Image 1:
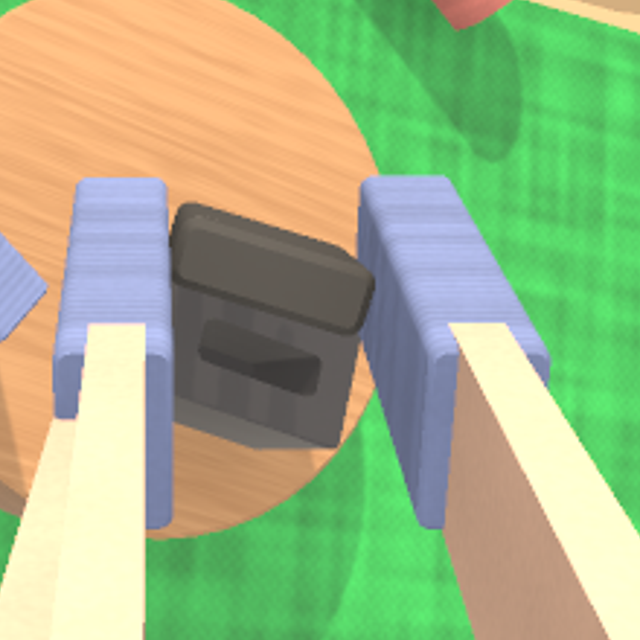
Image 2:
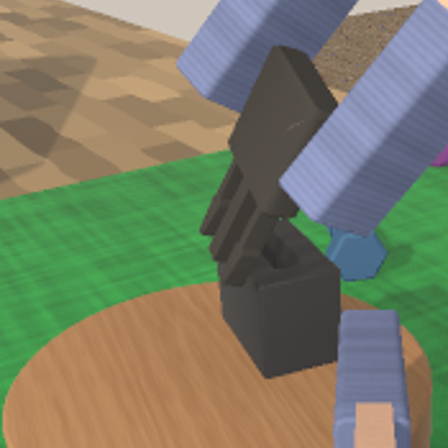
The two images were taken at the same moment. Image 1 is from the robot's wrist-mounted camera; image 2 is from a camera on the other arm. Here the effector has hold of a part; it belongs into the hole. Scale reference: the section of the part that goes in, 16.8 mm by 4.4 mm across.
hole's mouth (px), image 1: [261, 358]
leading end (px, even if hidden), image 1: [245, 236]
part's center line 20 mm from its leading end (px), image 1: [257, 255]
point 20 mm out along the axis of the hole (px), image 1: [346, 347]
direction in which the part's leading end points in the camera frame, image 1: [0.02, -0.06, 1.00]
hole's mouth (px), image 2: [273, 249]
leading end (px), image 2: [220, 257]
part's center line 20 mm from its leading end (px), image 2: [263, 172]
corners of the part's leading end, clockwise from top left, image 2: [198, 229], [219, 232], [243, 287], [221, 285]
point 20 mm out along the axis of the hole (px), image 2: [267, 153]
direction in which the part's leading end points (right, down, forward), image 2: [-0.45, 0.70, 0.55]
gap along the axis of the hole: 5 mm
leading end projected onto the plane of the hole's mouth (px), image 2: [222, 280]
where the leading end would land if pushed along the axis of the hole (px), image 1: [228, 241]
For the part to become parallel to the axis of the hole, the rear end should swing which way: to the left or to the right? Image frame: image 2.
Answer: left
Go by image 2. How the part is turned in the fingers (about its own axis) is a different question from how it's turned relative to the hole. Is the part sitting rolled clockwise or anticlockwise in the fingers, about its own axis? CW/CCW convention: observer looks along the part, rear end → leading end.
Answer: clockwise
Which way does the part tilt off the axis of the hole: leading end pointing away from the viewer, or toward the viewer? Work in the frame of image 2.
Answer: away
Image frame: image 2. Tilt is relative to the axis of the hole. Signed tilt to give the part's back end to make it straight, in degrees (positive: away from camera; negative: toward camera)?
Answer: +13°
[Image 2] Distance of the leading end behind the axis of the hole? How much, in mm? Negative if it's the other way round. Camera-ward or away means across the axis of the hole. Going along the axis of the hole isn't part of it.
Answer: -12
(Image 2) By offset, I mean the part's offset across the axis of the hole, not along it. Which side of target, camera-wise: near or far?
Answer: Near.
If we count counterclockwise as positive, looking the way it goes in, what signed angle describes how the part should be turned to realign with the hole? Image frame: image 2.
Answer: -2°
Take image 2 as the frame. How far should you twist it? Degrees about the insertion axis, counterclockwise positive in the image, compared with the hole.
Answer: -2
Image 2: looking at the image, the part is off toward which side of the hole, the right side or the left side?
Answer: the left side
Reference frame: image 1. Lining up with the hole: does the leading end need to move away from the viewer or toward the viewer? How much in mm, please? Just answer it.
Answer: 1 mm away
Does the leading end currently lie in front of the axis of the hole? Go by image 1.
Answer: yes
